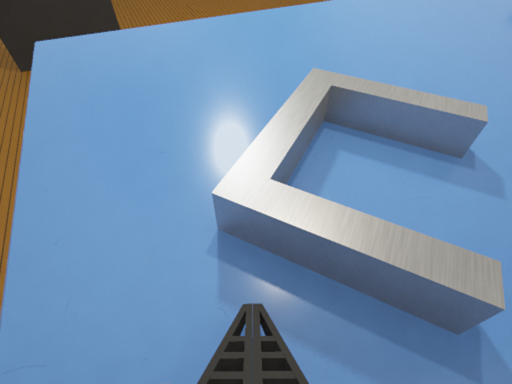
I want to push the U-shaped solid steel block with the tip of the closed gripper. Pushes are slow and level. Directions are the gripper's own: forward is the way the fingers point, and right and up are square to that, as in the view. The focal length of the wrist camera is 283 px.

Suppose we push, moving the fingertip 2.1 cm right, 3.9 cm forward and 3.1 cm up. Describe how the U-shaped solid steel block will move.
It slides along with almost no turn.

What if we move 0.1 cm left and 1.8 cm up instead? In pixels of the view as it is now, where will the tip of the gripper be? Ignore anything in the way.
(250, 272)

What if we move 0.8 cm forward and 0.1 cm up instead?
(252, 296)

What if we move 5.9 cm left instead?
(124, 309)

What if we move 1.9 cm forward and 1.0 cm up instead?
(252, 270)
